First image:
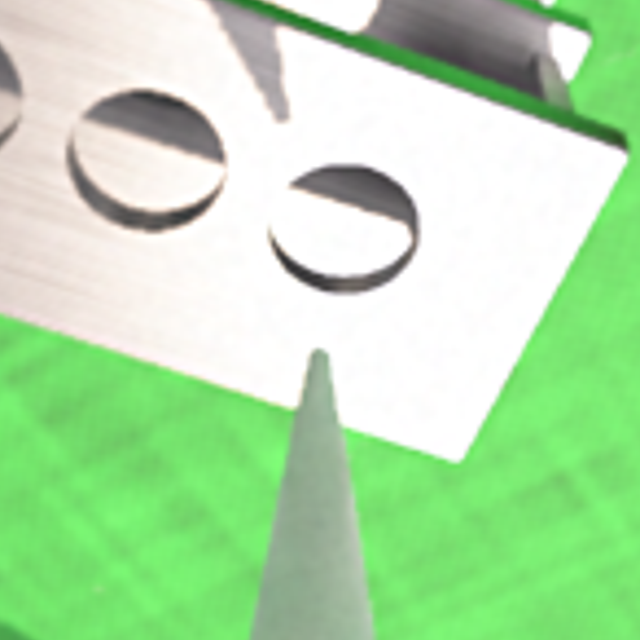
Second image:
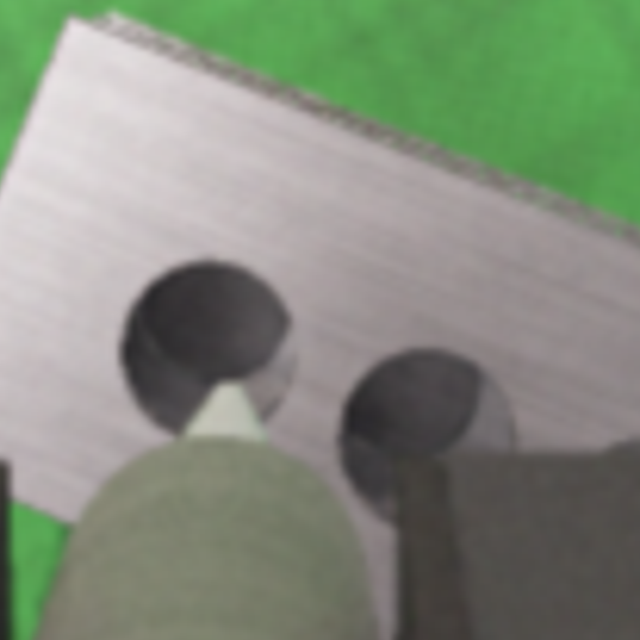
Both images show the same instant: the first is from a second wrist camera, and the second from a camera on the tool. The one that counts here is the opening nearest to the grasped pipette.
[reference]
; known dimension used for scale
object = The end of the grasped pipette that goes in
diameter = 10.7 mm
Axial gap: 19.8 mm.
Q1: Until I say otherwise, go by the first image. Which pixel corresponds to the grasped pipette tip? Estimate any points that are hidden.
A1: (319, 356)

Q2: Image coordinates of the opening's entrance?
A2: (344, 230)

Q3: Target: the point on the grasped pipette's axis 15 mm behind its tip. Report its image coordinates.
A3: (316, 475)

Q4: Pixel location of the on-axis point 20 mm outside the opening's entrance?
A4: (344, 358)

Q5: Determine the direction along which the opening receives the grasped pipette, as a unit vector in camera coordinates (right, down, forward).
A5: [0.00, -0.54, 0.84]

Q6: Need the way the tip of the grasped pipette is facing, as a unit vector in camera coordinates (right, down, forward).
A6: [0.00, -0.54, 0.84]

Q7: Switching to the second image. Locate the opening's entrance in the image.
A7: (208, 350)

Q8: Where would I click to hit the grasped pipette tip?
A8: (229, 399)

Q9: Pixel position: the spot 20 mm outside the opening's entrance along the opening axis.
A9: (200, 399)

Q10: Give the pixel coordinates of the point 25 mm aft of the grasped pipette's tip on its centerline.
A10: (223, 484)

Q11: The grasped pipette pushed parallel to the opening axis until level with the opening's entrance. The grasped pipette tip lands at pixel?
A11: (233, 351)

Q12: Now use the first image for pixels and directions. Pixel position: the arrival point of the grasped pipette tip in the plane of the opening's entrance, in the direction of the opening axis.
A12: (322, 230)
